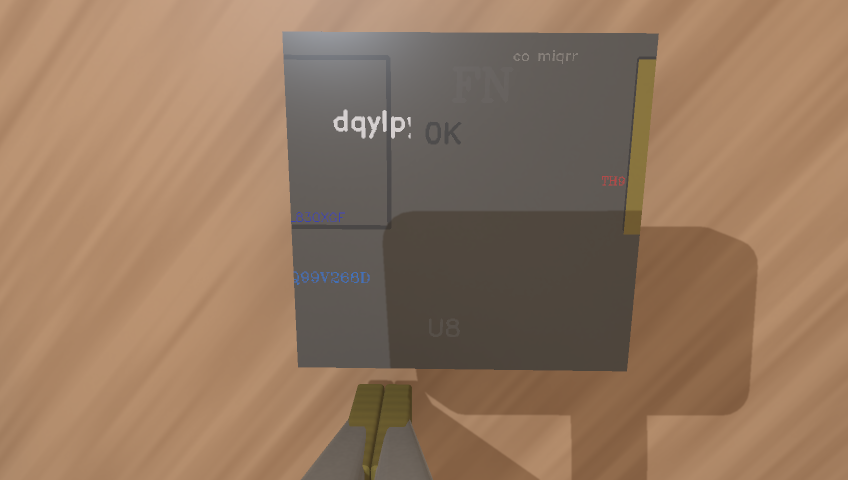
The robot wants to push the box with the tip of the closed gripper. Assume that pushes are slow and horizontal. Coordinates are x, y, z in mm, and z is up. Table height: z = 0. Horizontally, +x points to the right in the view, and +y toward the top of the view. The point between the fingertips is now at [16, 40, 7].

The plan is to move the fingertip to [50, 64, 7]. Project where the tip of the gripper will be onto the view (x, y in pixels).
[540, 322]

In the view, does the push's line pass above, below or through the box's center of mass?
Below it

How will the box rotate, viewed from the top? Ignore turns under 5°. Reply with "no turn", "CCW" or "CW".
CCW

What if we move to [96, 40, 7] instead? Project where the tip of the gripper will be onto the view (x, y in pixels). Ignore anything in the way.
[738, 425]
